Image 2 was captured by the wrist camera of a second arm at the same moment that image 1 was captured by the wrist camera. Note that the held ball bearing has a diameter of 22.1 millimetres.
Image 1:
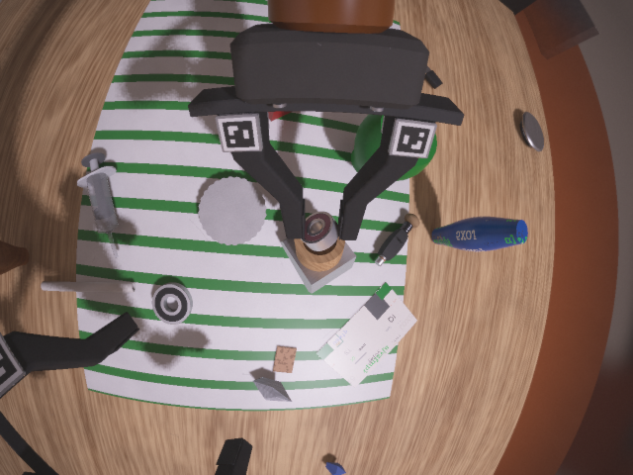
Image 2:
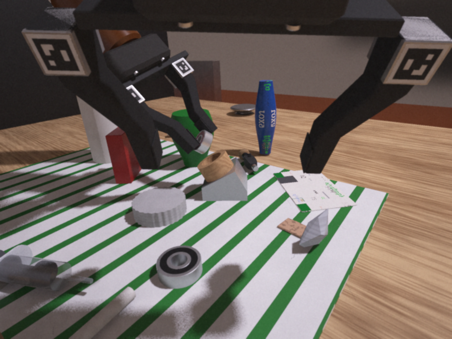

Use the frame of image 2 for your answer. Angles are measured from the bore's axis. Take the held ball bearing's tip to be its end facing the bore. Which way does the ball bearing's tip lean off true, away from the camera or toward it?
Away
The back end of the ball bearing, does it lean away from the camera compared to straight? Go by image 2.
No
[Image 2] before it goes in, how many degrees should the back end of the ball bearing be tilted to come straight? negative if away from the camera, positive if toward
-13°
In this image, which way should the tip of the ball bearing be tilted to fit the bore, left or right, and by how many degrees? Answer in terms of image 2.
Left, 28 degrees
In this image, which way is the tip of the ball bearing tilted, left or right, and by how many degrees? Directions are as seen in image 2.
Right, 28 degrees
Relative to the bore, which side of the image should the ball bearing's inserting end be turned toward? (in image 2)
Left
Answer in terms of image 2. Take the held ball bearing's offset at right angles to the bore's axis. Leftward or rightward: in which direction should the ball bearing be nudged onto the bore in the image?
Leftward
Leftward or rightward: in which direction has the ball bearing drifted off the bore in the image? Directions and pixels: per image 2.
Rightward
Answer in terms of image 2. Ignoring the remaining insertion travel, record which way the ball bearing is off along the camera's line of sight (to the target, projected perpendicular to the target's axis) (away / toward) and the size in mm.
Toward, 2.9 mm
